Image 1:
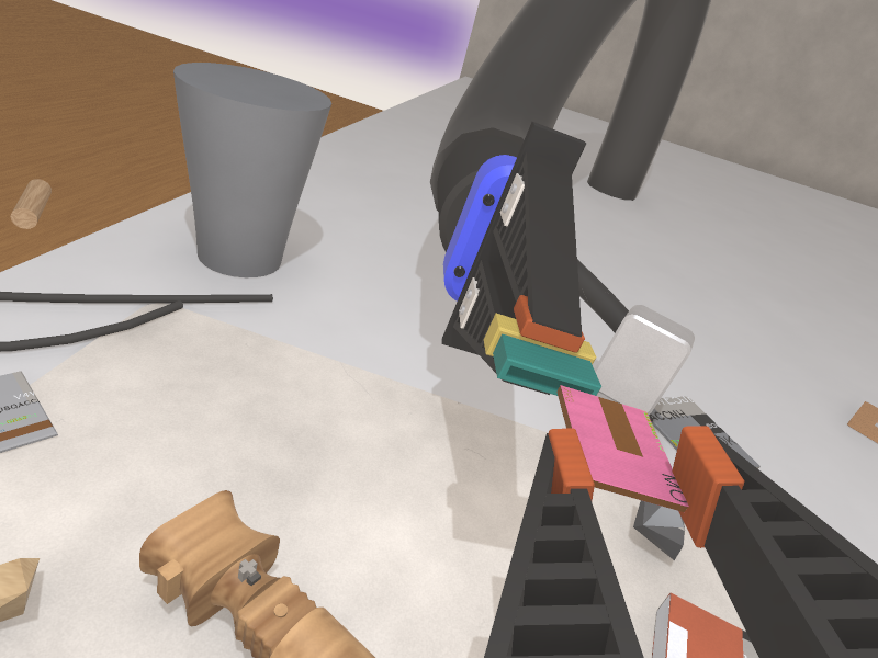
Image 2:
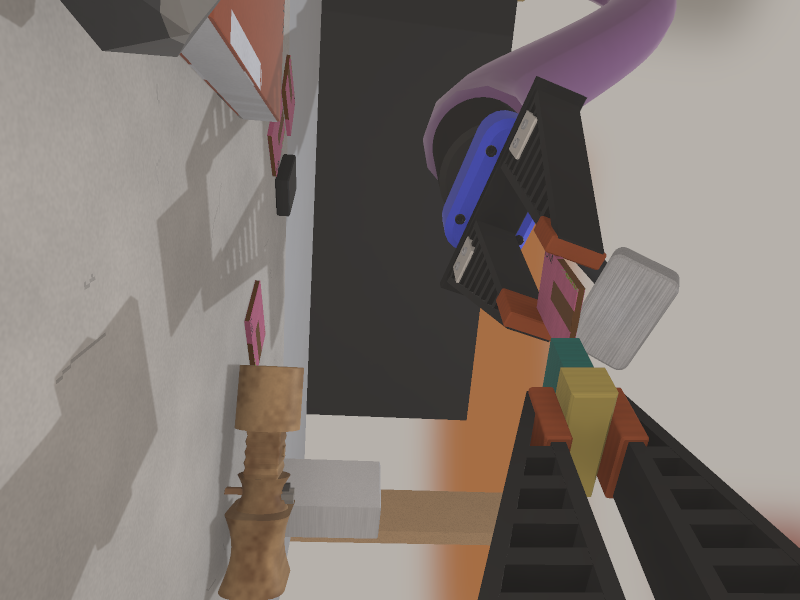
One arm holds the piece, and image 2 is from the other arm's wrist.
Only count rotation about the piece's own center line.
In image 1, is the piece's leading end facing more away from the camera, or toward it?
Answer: Away
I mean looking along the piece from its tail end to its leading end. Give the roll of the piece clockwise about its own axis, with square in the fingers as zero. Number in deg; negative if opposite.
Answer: 20
